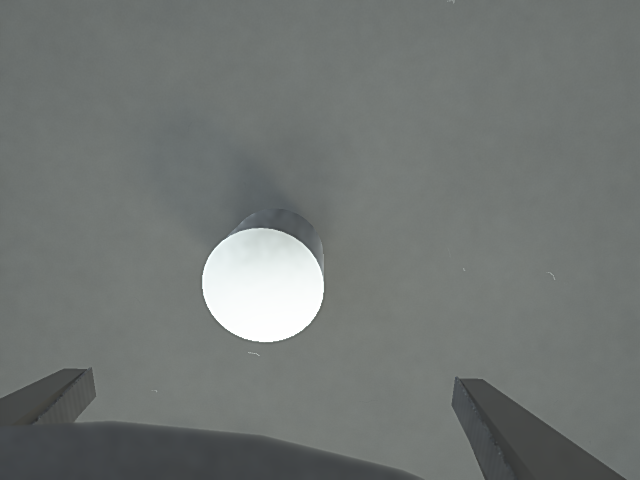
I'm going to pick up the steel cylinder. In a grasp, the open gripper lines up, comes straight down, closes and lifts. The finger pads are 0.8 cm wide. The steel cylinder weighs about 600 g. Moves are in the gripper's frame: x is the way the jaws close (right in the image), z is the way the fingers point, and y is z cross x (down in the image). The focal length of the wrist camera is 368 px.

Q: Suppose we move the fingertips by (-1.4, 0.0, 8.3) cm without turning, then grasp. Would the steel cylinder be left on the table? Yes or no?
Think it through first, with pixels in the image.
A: Open fingertips: (173, 266) and (360, 271)
Their height above the table: 1.9 cm
Way in: clear.
The fingers overlap it by 2.4 cm from their tips.
Width at the pads: 4.7 cm
Once gripped, the pads press on it head-on.
Weight: about 600 g
Center of mass: (270, 269), 0.1 cm horizontally from the middle of where it's gripped
The pads can hold that.
Answer: No

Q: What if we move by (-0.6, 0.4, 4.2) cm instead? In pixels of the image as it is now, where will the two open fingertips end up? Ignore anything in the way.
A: (151, 315) and (393, 321)

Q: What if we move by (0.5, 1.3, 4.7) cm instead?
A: (189, 333) and (420, 339)

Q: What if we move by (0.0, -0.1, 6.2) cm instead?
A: (187, 282) and (399, 287)

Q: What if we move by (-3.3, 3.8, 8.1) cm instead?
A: (136, 343) and (314, 348)

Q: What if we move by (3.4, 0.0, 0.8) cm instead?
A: (245, 364) and (573, 372)
